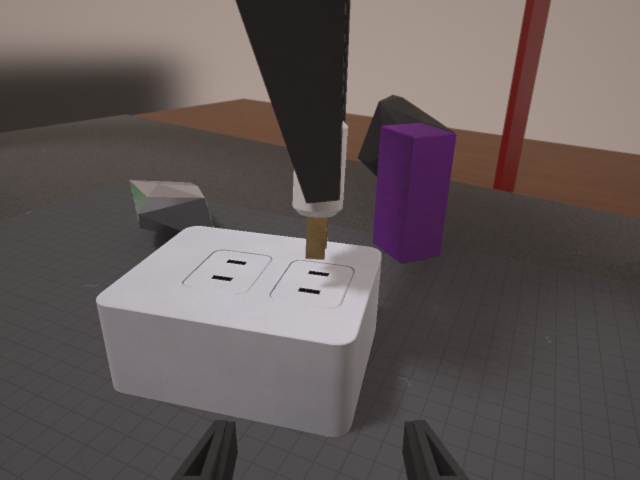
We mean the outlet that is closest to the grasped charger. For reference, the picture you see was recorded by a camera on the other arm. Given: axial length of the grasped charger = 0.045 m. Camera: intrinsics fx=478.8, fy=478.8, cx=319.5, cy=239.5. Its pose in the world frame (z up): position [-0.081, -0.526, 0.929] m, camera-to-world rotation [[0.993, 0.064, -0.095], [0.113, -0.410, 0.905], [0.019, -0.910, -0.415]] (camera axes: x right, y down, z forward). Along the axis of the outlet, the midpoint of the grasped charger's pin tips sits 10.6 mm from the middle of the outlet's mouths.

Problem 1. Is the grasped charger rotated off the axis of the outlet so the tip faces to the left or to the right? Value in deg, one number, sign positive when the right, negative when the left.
-2

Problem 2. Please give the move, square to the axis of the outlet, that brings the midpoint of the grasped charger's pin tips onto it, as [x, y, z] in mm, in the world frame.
[-0.5, -0.8, 0.0]

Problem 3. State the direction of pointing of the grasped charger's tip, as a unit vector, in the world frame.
[-0.01, -0.16, -0.99]
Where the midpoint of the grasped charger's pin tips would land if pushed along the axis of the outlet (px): x=315, y=281
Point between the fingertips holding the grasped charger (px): x=326, y=183

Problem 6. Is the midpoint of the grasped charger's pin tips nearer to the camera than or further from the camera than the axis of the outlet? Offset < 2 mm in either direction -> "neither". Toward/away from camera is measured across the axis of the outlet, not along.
neither
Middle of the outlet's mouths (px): x=314, y=281

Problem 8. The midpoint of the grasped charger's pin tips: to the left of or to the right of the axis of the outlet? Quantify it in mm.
1 mm right

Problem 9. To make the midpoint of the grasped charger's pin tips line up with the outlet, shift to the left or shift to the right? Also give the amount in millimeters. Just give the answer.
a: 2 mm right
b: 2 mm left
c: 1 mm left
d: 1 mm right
c

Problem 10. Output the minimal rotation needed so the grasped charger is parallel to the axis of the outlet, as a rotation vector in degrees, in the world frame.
[9, -1, 0]

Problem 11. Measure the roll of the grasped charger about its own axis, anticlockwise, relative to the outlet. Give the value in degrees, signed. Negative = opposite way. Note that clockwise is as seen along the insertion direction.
10
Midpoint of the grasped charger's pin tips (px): x=316, y=253

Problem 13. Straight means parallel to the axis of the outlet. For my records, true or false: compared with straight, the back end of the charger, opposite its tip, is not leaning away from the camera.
False

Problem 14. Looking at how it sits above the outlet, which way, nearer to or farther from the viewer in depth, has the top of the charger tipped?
Away from the viewer
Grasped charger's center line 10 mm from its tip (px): x=317, y=225
